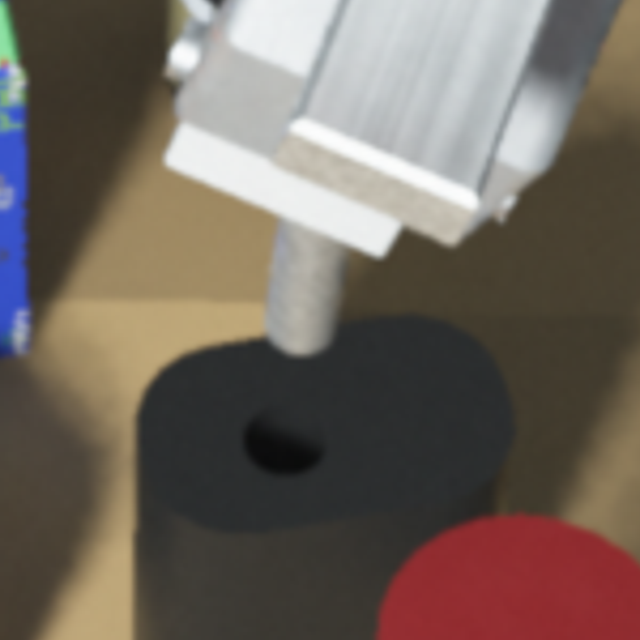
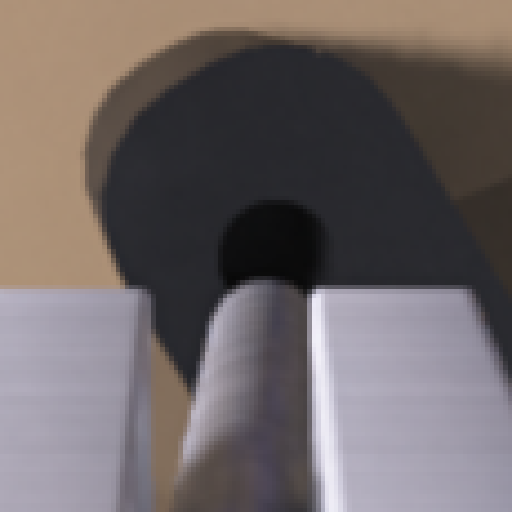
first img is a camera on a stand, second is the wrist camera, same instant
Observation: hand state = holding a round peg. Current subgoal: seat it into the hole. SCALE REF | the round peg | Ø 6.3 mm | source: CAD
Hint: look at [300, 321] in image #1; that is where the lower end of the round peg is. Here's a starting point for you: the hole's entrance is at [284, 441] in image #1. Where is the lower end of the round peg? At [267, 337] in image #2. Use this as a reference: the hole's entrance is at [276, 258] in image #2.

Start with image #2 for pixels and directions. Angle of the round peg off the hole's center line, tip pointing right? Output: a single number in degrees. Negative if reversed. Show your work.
Tip at [267, 337]
30 mm back along its center line: [247, 493]
If it were straight, that would be at [337, 438]
The difference has a component of 89.4 px left
At about 22.79 px/mm, that's 89.4 / 22.79 = 3.9 mm
Its rear end leans asin(3.9 / 30) = 7° that way, so its tip points right
=> 7

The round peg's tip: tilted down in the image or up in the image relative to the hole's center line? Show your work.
Tip at [267, 337]
30 mm back along its center line: [247, 493]
If it were straight, that would be at [337, 438]
The difference has a component of 55.5 px down in the image
At about 22.99 px/mm, that's 55.5 / 22.99 = 2.4 mm
Its rear end leans asin(2.4 / 30) = 5° that way, so its tip points up in the image
=> up

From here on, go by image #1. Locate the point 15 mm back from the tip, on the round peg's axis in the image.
[313, 240]

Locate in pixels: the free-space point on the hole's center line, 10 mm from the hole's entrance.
[288, 377]

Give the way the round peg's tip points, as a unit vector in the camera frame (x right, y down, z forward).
[-0.04, 0.49, 0.87]

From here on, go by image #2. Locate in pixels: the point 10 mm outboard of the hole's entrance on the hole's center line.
[293, 277]

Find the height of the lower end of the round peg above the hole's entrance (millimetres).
23.2 mm

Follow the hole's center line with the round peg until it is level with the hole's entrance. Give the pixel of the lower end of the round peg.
[230, 284]

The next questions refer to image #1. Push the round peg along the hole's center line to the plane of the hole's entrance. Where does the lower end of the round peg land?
[291, 472]
